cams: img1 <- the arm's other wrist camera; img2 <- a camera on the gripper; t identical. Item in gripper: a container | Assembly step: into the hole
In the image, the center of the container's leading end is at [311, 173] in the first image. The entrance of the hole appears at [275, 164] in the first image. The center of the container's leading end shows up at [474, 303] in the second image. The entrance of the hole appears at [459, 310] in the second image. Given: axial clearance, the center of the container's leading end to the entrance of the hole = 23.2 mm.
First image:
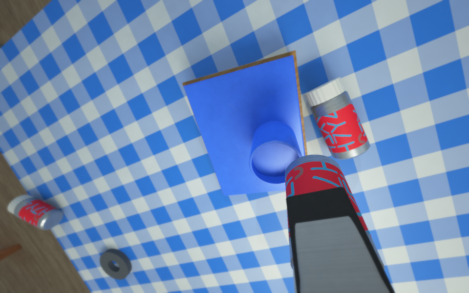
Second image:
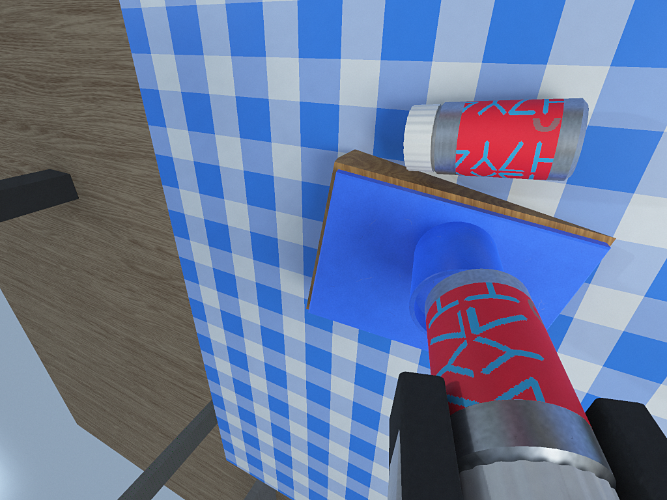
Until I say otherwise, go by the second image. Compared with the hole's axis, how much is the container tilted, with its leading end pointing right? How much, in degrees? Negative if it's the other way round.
-4
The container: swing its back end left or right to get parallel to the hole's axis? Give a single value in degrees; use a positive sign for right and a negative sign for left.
-4
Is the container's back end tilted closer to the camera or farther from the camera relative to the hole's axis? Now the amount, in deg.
6° farther
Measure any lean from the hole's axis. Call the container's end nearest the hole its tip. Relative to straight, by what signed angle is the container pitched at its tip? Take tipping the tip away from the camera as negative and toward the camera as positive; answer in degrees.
+6°
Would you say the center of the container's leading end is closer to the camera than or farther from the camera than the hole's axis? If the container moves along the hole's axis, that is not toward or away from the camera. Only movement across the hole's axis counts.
closer
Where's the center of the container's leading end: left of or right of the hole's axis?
right
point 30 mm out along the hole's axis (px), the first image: [277, 190]
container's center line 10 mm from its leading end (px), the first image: [314, 185]
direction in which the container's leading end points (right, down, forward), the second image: [0.15, -0.58, 0.80]
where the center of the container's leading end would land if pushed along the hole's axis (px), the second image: [468, 265]
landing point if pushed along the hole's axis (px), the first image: [304, 154]
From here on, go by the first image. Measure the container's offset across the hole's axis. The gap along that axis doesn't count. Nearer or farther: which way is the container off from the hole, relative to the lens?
Nearer
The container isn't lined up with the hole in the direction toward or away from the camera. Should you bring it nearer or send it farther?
Farther
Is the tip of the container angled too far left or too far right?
Too far right
